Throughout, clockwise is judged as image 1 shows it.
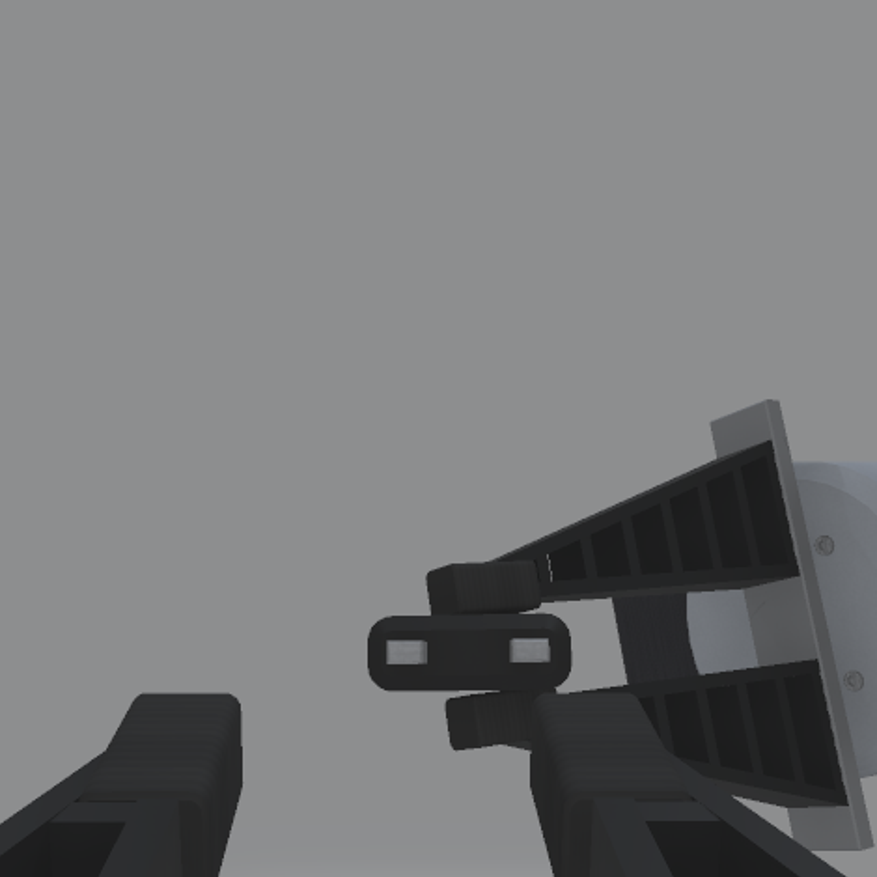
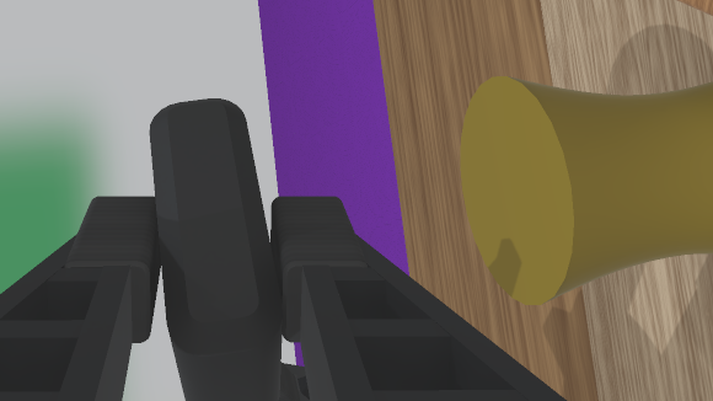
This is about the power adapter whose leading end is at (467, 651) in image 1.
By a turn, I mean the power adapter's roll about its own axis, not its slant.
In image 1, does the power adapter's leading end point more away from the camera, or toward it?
Toward

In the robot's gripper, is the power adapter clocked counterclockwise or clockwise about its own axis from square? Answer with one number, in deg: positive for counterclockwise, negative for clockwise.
-8
